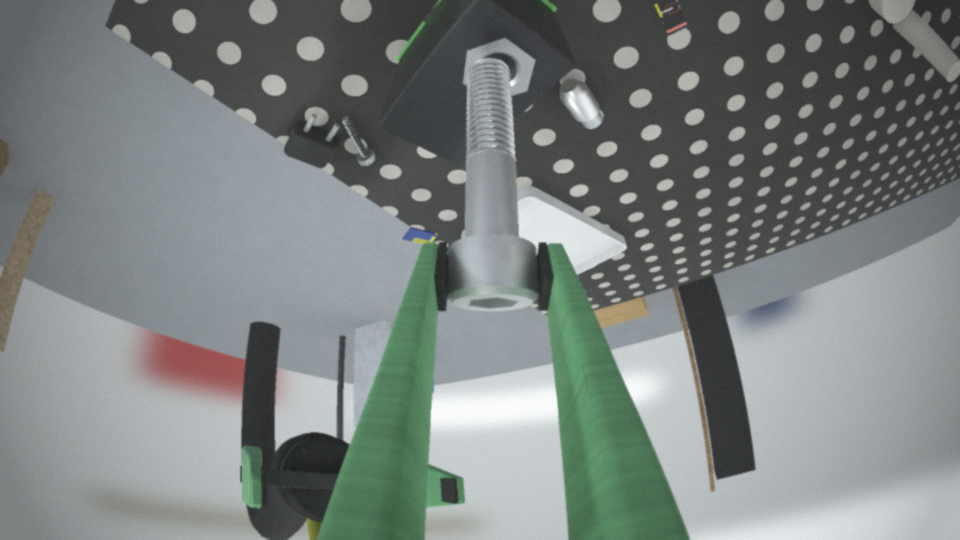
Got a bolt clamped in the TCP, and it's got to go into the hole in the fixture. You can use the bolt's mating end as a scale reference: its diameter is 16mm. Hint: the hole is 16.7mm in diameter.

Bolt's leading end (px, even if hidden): [488, 72]
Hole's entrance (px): [498, 71]
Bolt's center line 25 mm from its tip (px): [490, 121]
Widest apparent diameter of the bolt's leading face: 39 px
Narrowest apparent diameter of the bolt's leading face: 27 px
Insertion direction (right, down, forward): [0.00, -0.87, 0.50]
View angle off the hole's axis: 30°
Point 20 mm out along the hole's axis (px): [500, 95]
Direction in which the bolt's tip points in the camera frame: [0.00, -0.95, 0.30]
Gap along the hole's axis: 2.0 cm
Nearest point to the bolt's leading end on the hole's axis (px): [500, 95]
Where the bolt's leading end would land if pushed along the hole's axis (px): [488, 49]
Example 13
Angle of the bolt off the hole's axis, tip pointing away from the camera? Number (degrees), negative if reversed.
-13
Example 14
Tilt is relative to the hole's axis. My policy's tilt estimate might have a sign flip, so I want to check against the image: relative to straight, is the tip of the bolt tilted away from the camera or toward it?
The tip is tilted toward the camera.
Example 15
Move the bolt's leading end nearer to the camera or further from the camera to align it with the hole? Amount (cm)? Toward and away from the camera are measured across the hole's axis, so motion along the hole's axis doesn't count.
Further, 1.1 cm
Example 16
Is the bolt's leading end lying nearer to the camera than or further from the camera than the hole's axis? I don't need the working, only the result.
Nearer
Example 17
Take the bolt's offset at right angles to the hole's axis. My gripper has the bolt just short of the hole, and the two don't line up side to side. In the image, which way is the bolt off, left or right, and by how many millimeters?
Left, 4 mm
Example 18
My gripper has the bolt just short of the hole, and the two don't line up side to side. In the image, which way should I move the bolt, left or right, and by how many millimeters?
Right, 4 mm
